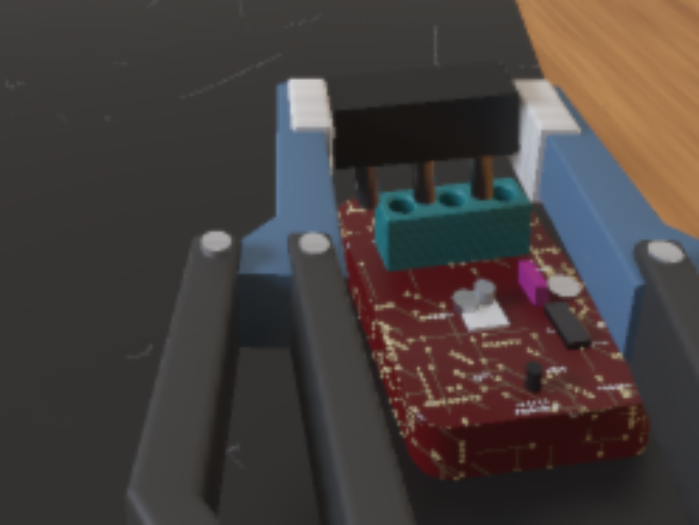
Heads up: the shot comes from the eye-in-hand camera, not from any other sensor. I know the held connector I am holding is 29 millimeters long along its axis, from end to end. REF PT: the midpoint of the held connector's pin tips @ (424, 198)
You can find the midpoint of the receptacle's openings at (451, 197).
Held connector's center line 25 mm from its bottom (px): (417, 98)
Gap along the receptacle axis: 12.8 mm
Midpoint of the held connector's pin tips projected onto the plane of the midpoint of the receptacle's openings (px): (424, 246)
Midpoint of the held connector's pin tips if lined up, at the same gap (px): (452, 152)
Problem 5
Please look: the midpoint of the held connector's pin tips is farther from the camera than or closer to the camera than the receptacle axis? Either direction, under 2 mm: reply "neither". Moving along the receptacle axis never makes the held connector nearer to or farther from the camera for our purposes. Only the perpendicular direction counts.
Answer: Closer
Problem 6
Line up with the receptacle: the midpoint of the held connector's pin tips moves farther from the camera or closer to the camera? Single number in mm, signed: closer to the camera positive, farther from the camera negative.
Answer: -18.1
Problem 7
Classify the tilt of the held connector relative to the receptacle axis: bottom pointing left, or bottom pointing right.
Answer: Right
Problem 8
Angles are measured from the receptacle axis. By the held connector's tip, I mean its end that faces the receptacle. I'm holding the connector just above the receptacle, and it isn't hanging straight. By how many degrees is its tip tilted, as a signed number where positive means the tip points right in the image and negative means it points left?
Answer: 4°
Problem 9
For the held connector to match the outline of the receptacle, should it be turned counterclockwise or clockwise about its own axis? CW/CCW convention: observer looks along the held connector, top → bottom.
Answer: Counterclockwise
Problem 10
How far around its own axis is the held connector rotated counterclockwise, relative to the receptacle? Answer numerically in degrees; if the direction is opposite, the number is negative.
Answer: -8
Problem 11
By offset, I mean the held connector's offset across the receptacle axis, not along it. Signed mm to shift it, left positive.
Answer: -5.8 mm
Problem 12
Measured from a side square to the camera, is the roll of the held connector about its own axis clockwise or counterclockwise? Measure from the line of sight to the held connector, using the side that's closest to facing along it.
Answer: Counterclockwise
